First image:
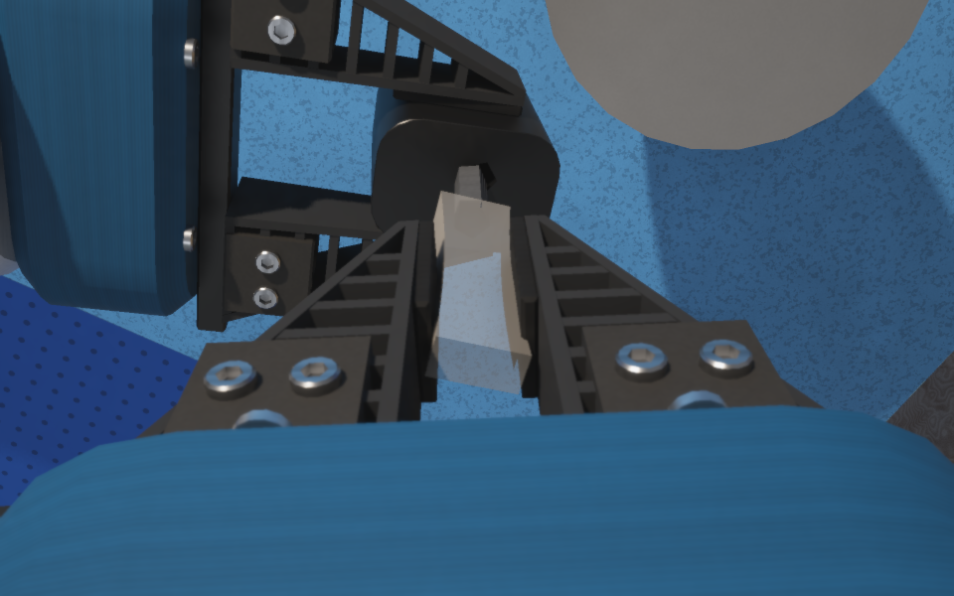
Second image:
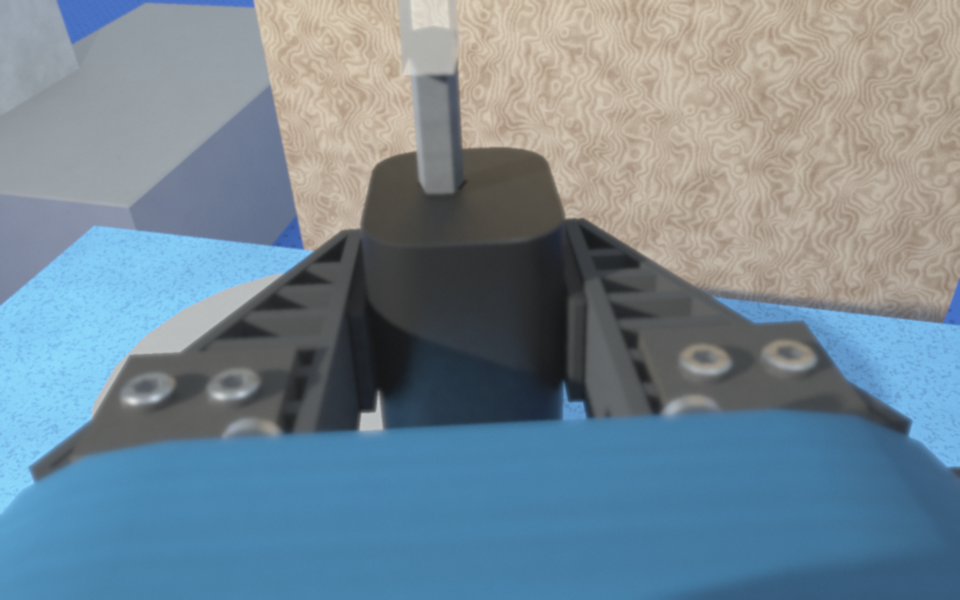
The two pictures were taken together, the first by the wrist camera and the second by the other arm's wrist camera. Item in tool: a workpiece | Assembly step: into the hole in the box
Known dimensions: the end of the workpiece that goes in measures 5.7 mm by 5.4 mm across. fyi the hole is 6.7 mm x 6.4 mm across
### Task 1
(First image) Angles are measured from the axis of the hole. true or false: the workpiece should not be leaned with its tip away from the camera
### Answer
true
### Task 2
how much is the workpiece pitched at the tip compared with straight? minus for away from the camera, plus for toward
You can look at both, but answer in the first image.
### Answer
-2.1°
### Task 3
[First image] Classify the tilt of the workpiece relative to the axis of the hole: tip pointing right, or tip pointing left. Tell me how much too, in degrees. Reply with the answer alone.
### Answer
Right, 4.0°
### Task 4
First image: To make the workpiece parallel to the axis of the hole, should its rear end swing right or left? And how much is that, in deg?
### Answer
Right, 4.0°
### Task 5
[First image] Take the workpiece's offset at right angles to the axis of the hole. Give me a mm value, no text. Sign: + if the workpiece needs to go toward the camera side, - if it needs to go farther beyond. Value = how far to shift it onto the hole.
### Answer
-0.8
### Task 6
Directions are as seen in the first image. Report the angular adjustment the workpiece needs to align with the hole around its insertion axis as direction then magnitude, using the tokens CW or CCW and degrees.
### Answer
CCW 4.6
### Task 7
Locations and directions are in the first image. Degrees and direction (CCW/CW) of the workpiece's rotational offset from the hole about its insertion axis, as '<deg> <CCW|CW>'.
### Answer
4.6 CW
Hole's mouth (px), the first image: (478, 178)
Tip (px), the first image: (469, 178)
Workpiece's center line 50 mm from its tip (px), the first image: (476, 321)
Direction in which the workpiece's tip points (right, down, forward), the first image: [-0.02, -0.49, 0.87]
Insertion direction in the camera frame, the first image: [-0.10, -0.50, 0.86]
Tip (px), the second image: (441, 185)
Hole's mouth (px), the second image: (442, 184)
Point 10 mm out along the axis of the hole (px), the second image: (437, 108)
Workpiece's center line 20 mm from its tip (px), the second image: (430, 25)
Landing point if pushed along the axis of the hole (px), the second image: (441, 189)
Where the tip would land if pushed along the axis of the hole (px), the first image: (469, 177)
